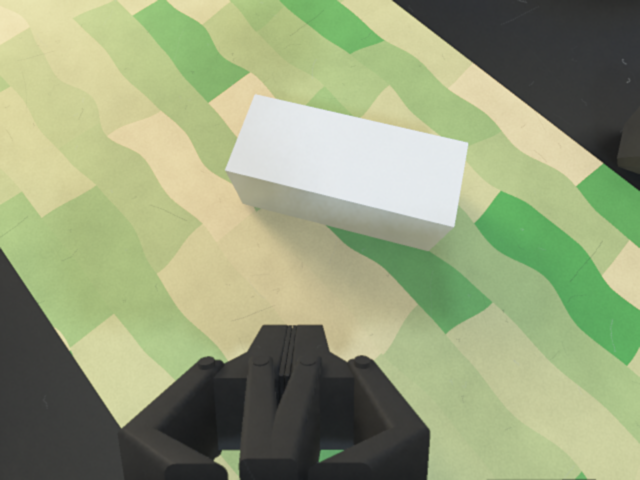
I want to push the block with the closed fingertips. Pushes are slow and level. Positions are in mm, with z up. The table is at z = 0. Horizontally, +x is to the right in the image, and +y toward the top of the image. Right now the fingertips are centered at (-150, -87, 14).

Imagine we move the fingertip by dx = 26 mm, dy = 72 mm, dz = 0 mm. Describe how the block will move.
It slides, and turns counterclockwise by about 15° (seen from above).
